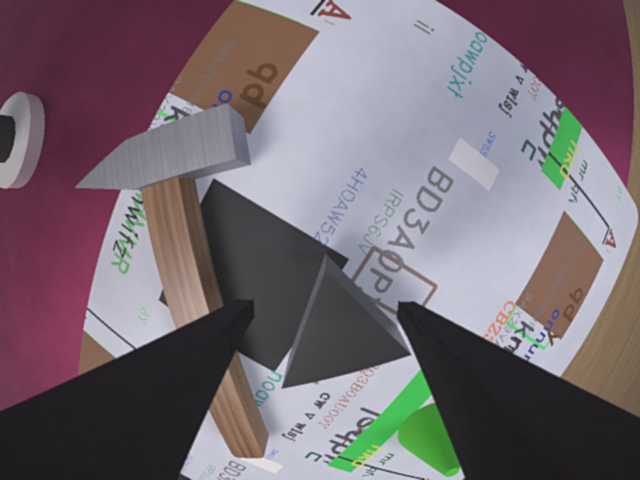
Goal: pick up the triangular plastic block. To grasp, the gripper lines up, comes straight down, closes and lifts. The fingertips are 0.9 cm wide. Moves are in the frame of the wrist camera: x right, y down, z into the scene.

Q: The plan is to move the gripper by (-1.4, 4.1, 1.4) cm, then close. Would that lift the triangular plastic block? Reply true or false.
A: false

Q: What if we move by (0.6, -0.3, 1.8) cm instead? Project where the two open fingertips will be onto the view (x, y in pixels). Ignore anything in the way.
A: (272, 294) and (399, 295)

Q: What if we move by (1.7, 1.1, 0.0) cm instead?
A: (292, 332) and (430, 330)
